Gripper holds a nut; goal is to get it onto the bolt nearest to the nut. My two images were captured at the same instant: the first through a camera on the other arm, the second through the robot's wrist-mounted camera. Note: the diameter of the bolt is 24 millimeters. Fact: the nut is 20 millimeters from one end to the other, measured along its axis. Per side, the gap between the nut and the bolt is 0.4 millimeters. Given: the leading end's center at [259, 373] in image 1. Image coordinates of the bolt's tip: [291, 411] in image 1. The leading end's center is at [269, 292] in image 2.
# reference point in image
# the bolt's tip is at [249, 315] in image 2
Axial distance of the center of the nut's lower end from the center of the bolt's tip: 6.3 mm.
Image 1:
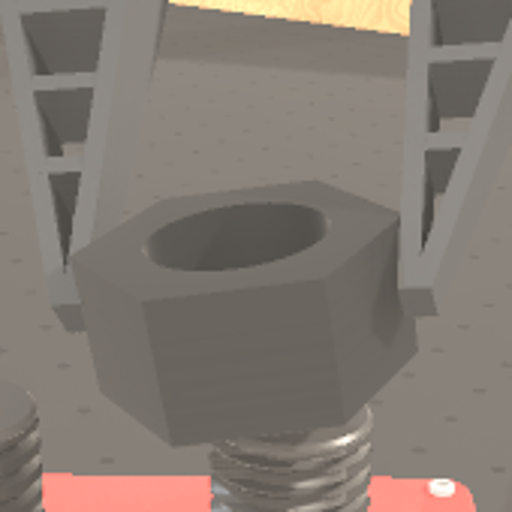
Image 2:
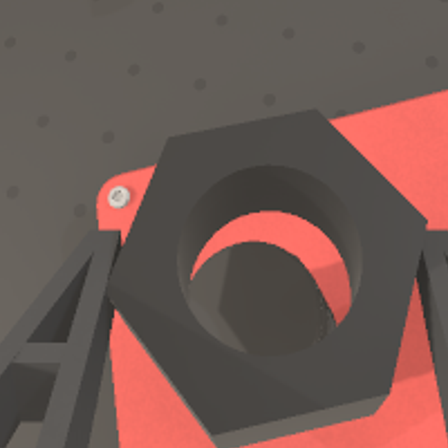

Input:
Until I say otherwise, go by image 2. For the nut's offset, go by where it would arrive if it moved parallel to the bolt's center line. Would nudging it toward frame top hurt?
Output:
Yes
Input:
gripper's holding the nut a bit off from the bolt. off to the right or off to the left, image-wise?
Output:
to the right
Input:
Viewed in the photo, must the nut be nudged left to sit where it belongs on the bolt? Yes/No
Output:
Yes
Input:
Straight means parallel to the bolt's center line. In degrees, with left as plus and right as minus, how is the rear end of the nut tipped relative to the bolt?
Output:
-8°
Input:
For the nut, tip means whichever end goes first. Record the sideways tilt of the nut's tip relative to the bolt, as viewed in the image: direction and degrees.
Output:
Left, 8°
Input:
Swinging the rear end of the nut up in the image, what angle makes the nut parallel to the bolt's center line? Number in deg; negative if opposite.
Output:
-4
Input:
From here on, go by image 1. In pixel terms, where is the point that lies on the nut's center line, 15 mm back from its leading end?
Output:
[243, 273]
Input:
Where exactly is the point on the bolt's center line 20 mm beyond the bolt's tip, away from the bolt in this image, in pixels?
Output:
[294, 277]
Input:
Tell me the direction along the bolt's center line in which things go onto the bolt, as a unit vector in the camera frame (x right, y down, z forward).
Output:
[-0.05, 0.89, 0.44]
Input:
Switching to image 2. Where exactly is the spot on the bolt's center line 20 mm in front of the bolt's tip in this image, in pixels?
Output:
[226, 293]
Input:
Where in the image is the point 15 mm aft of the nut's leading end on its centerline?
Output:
[269, 265]
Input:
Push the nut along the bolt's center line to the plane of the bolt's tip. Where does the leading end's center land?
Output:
[275, 299]
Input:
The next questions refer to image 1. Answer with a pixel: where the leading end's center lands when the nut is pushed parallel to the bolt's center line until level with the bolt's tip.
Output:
[259, 415]
